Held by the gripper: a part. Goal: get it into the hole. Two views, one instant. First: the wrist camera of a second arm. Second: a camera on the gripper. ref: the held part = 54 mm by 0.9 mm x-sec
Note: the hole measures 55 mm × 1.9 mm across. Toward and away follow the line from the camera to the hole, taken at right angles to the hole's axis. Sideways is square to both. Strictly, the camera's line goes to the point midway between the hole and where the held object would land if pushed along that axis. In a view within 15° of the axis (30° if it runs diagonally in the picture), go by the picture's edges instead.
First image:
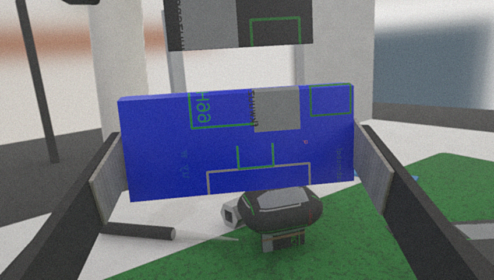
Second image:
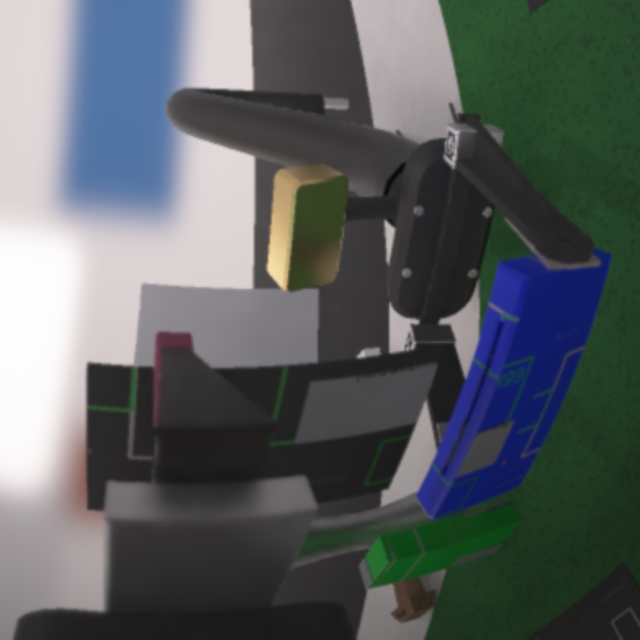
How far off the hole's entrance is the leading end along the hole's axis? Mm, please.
15.2 mm

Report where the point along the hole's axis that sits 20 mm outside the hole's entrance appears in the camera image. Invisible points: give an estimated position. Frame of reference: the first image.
(227, 36)

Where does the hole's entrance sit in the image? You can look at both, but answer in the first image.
(231, 89)

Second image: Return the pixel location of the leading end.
(415, 424)

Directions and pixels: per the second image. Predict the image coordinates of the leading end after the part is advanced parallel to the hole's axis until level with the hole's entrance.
(459, 412)

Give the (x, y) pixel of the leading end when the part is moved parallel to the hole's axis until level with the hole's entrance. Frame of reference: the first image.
(244, 89)

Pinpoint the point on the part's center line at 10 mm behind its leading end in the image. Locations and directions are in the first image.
(240, 19)

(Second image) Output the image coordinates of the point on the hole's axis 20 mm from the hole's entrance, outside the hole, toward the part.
(411, 423)

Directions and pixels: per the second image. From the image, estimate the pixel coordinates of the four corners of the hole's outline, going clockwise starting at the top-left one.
(498, 321), (502, 324), (443, 475), (440, 471)

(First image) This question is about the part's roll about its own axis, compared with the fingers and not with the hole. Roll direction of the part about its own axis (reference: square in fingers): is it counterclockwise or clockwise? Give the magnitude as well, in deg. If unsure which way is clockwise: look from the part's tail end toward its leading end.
0°

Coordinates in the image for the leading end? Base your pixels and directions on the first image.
(242, 47)

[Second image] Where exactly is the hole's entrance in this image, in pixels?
(471, 406)

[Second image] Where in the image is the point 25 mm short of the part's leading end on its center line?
(332, 441)

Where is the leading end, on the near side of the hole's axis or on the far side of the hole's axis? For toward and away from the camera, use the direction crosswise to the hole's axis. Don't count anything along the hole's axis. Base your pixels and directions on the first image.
near side
